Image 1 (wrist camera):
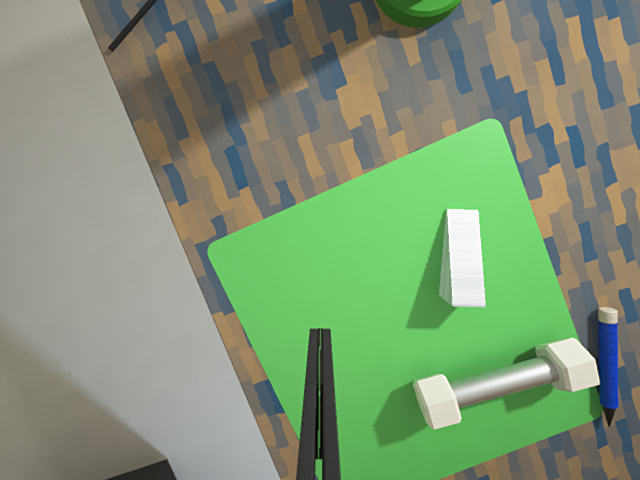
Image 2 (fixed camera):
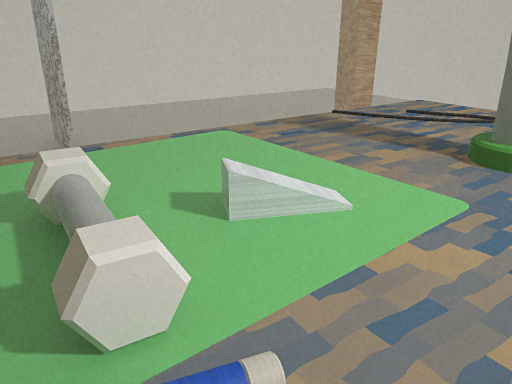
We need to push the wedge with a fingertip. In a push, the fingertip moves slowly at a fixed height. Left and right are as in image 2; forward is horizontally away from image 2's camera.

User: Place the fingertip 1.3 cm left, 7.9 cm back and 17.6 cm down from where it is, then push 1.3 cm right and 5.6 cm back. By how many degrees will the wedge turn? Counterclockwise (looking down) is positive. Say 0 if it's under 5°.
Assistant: 15
